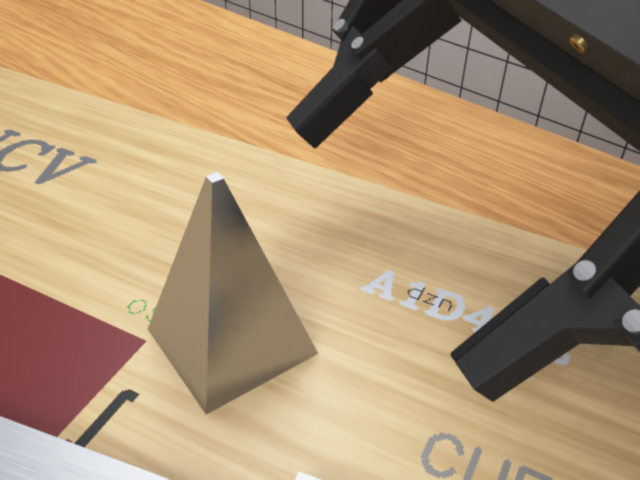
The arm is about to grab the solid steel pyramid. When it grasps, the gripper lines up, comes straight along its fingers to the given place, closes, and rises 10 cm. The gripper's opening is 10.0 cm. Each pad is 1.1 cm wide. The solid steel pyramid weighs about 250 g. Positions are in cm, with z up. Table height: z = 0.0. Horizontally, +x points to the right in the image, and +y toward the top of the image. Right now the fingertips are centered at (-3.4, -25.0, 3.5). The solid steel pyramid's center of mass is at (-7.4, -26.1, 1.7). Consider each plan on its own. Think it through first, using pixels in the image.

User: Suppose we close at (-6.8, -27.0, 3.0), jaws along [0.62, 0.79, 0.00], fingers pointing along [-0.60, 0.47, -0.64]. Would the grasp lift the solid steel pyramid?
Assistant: Open fingertips: (91, 418) and (354, 205)
Their height above the table: 3.0 cm
Way in: clear.
The fingers overlap it by 0.4 cm from their tips.
They meet a corner or a slope.
That's too steep for friction to hold.
Answer: No.

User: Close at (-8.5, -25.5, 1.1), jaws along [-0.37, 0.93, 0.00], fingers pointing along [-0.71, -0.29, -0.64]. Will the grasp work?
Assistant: Open fingertips: (160, 206) and (244, 436)
Their height above the table: 1.1 cm
Way in: clear.
The fingers overlap it by 2.9 cm from their tips.
Width at the pads: 3.4 cm
Once gripped, the pads press on it about 20° from head-on.
Weight: about 250 g
Center of mass: (227, 303)
The pads can hold that.
Answer: Yes.

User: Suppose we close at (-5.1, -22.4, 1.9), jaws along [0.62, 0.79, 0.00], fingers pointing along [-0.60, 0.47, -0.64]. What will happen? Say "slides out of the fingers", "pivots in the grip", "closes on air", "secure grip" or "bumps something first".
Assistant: Open fingertips: (201, 304) and (394, 153)
Their height above the table: 1.9 cm
Way in: a finger hits the solid steel pyramid at (225, 282).
Answer: bumps something first
